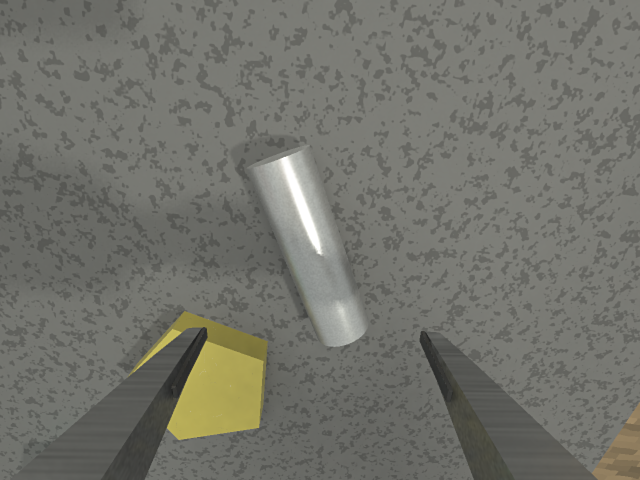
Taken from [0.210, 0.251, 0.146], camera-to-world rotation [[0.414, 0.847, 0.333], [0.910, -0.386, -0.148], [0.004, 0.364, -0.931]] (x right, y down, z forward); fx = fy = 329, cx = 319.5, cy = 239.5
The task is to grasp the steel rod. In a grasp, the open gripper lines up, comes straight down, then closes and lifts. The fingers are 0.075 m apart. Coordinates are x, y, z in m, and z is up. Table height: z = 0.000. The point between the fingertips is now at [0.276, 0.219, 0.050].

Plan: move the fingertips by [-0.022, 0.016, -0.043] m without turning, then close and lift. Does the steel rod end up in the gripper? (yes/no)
yes

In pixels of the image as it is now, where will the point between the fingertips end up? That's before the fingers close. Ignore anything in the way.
[326, 222]
